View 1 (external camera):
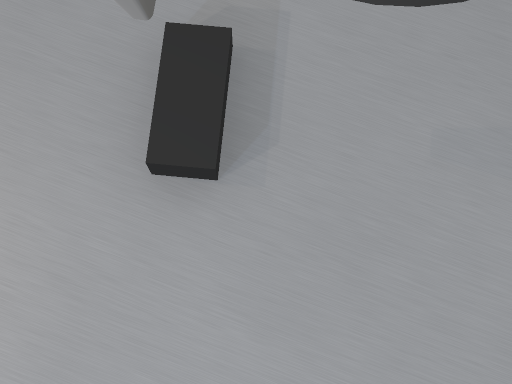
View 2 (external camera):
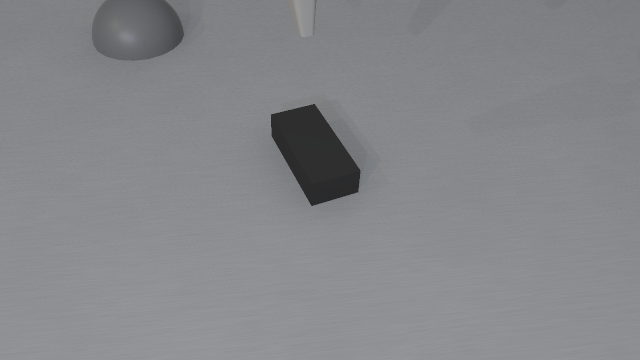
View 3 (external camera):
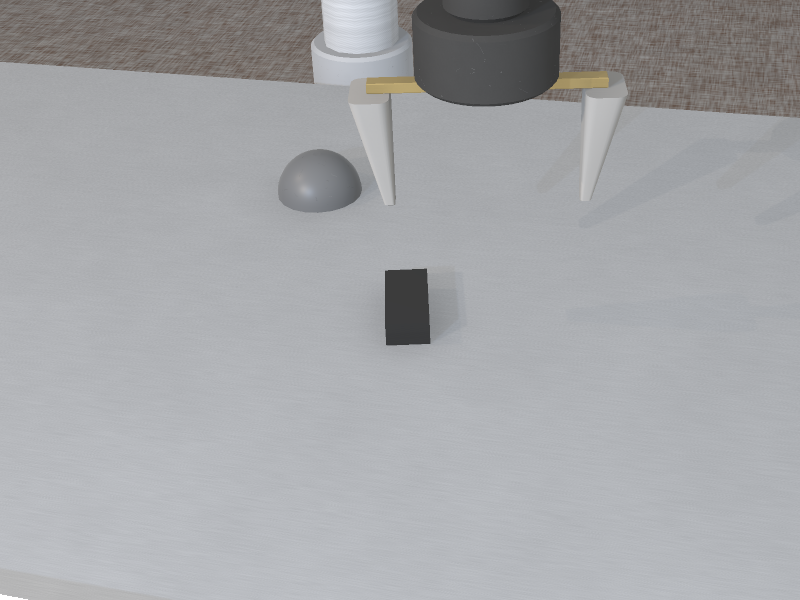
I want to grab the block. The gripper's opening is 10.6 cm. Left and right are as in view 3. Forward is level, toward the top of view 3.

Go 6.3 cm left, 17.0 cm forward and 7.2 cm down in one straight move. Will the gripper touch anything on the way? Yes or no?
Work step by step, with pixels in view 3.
Path of the gripper's tip: [487, 199] to [386, 174]
Height above the table: 8.3 cm to 1.1 cm
After 16.2 cm, a finger hits the dome at [319, 173].
Answer: Yes
